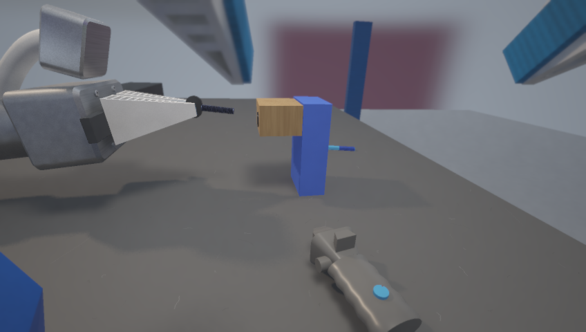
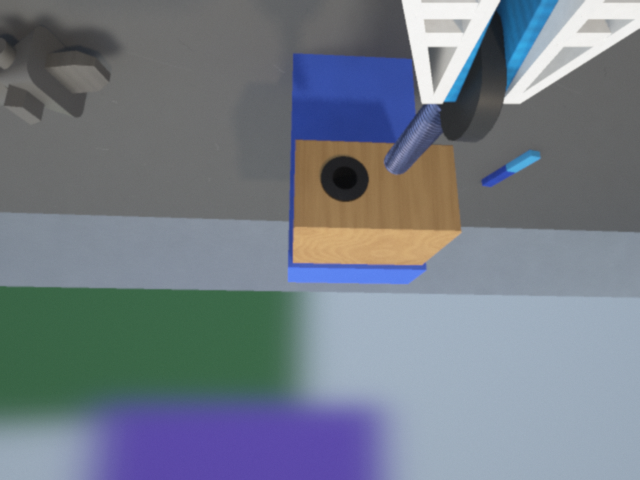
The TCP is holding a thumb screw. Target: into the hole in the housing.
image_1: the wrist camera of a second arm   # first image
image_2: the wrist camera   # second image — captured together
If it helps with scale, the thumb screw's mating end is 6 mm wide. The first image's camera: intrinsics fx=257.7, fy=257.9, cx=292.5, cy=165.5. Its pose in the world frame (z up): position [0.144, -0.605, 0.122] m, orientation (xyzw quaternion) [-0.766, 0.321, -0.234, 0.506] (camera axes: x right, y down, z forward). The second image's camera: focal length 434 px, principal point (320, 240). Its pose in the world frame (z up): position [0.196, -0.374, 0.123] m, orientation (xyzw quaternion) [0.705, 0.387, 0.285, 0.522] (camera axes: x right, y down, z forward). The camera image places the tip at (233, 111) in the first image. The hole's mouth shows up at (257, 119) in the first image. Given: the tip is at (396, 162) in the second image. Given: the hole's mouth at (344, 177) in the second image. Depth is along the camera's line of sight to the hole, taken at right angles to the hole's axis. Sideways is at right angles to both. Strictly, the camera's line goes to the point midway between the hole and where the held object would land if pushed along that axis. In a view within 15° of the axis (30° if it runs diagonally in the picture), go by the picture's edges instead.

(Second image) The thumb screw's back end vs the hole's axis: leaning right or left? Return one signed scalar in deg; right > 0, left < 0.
6
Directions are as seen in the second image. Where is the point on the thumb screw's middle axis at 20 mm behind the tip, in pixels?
(431, 121)
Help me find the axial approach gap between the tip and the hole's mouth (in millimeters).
20.5
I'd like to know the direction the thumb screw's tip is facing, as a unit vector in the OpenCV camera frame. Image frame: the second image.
[-0.14, 0.19, 0.97]
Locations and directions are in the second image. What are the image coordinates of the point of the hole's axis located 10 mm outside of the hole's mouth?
(349, 160)
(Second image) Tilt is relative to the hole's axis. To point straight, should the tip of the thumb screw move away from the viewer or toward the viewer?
toward
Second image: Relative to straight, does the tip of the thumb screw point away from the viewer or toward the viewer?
away
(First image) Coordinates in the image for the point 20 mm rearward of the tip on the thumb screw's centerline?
(211, 108)
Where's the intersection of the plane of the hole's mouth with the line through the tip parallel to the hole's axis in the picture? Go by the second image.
(378, 197)
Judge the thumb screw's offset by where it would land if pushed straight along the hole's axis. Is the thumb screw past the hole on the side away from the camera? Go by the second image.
No
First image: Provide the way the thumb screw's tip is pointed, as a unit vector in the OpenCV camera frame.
[0.99, 0.08, 0.15]
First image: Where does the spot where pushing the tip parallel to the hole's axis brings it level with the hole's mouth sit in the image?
(256, 111)
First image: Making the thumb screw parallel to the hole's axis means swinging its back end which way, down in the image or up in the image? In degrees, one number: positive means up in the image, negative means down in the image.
-6
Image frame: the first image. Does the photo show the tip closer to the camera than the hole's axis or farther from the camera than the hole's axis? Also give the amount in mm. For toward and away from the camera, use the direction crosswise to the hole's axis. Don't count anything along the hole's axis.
7.7 mm farther
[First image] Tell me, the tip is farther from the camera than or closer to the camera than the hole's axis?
Farther
